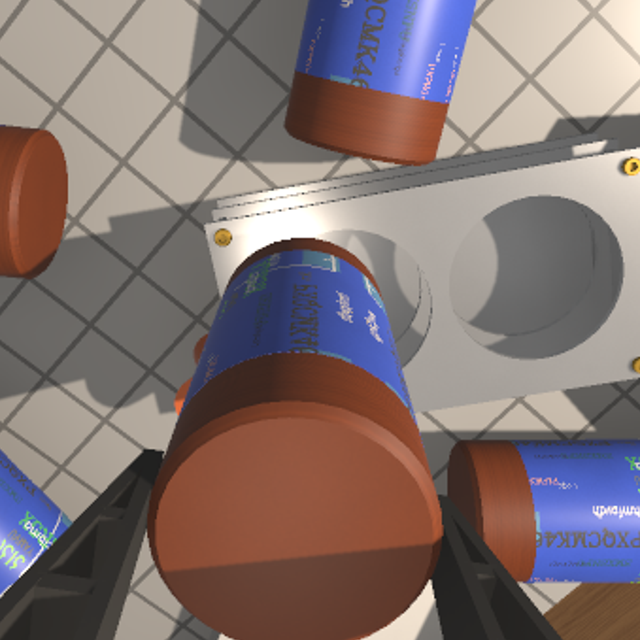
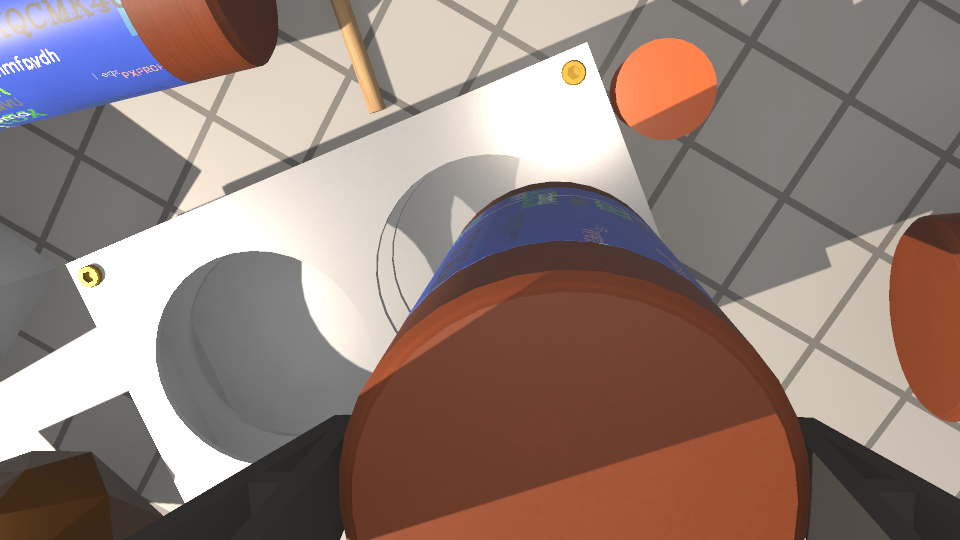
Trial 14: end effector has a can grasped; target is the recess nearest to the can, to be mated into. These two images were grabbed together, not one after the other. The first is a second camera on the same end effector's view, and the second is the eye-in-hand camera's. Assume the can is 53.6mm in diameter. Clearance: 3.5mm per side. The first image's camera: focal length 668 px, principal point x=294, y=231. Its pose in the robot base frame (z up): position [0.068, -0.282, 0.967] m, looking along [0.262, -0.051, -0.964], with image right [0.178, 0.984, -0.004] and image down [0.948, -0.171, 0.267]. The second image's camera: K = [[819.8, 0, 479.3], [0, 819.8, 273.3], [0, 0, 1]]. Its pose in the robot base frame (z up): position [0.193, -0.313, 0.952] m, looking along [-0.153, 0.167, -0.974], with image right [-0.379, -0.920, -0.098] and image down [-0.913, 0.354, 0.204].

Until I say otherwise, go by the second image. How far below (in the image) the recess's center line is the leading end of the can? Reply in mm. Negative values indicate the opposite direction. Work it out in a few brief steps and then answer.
Leading end at x=555, y=292, recess at x=492, y=273
Gap along the axis ≈ 13.3 mm
Pushed straight in, it lands at x=556, y=281
Its miss has a component of 6.3 px toward the bottom of the picture
Scale that way ≈ 3.83 px/mm
Offset = 6.3 / 3.83 = 1.6 mm
=> 1.6
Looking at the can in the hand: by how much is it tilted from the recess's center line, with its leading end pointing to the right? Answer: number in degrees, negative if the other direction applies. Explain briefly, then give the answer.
Leading end at x=555, y=292
50 mm back along its center line: x=559, y=355
If it were straight, that would be at x=553, y=356
The difference has a component of 6.4 px to the right
At about 5.6 px/mm, that's 6.4 / 5.6 = 1.1 mm
Its tail end leans asin(1.1 / 50) = 1° that way, so its leading end points to the left
=> -1
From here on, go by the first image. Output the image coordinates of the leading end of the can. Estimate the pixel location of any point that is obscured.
x=302, y=313
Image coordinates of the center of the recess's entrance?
x=346, y=312
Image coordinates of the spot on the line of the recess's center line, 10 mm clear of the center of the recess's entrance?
x=348, y=323
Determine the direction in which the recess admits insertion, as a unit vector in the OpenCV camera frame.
[0.00, -0.27, 0.96]
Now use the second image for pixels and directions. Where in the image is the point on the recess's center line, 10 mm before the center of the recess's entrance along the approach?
x=488, y=281
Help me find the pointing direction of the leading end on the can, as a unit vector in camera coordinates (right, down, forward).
[0.08, -0.20, 0.98]
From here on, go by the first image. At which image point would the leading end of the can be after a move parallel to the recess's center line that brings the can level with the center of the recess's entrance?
x=302, y=298
